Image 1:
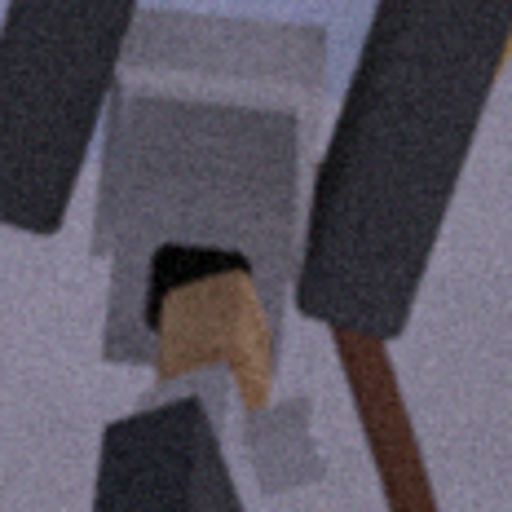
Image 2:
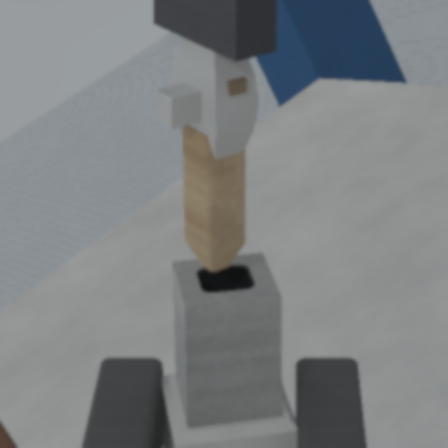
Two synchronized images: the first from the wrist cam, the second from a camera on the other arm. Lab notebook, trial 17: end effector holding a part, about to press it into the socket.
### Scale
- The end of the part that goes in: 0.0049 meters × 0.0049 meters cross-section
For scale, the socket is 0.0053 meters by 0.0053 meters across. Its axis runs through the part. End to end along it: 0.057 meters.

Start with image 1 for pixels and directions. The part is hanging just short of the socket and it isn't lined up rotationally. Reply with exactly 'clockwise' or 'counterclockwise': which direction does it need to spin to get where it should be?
clockwise
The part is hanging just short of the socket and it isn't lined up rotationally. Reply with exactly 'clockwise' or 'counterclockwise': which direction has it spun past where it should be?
counterclockwise
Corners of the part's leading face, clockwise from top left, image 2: (200, 263), (217, 257), (230, 265), (212, 272)
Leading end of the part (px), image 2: (215, 264)
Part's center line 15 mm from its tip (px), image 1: (209, 435)
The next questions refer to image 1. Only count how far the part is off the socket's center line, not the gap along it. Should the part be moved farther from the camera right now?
Yes
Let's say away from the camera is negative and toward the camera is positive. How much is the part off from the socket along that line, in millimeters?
+1.0 mm
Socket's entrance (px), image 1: (197, 292)
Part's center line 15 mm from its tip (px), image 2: (214, 128)
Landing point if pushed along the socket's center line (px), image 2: (215, 284)
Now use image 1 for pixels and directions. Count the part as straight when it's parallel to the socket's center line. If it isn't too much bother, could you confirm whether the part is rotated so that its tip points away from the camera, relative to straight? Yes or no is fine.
Yes
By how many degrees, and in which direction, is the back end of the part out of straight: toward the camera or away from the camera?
2°, toward the camera
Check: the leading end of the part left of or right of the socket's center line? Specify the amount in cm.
0.12 cm right
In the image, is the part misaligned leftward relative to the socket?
No
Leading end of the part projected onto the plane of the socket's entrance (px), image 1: (220, 278)
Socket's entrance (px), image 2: (225, 278)
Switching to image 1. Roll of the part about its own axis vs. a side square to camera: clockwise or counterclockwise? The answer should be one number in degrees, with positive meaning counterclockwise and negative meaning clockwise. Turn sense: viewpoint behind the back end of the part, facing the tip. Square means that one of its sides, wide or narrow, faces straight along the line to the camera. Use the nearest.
+24
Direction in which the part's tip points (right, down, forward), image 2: [0.00, 0.97, 0.24]
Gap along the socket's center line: 0.22 cm
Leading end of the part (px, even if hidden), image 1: (219, 297)
